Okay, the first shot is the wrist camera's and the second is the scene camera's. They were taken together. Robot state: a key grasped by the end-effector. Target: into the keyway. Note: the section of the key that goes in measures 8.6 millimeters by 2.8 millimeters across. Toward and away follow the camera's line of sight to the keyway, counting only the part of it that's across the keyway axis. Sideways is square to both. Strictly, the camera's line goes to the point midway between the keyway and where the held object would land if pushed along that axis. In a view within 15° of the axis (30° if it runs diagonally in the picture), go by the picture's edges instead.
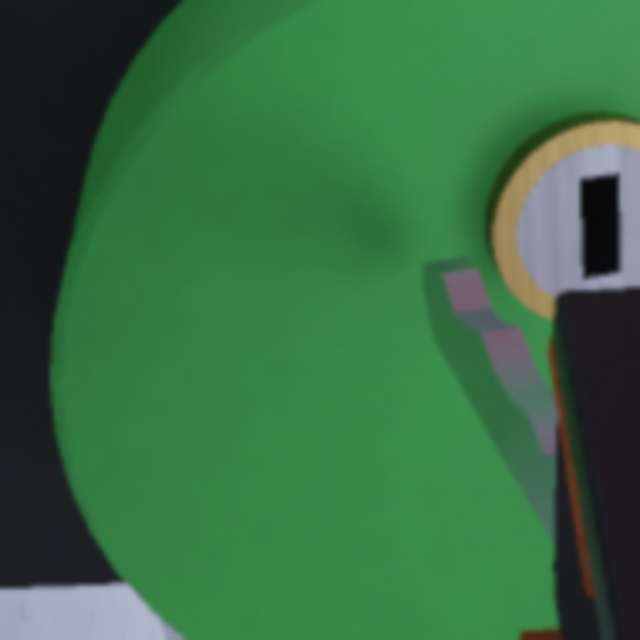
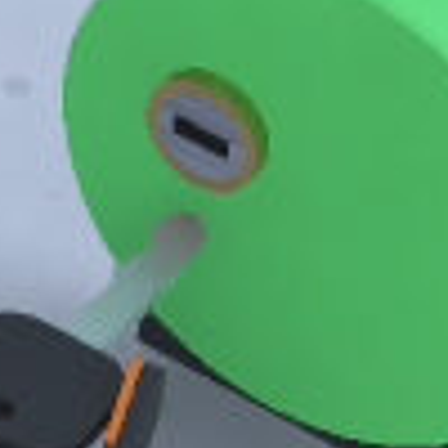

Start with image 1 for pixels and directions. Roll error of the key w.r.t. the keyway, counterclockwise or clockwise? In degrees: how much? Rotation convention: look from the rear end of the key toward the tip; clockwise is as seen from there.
2° clockwise
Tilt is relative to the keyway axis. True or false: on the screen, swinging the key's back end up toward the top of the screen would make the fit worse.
False
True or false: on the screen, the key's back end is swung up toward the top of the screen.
False
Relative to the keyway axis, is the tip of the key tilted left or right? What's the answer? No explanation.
left
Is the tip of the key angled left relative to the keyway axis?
yes
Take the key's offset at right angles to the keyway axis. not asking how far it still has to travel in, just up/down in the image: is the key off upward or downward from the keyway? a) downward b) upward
a
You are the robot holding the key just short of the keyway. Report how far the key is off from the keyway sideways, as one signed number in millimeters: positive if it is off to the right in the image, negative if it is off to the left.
-14.2 mm
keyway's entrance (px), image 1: (600, 226)
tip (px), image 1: (439, 274)
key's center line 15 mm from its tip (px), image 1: (494, 359)
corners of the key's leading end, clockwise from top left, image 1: (422, 263), (455, 258), (456, 286), (423, 291)
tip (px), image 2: (191, 221)
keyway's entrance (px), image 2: (200, 136)
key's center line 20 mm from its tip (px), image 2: (119, 295)
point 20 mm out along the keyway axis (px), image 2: (121, 213)
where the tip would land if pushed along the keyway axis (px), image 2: (198, 214)
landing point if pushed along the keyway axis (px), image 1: (435, 266)
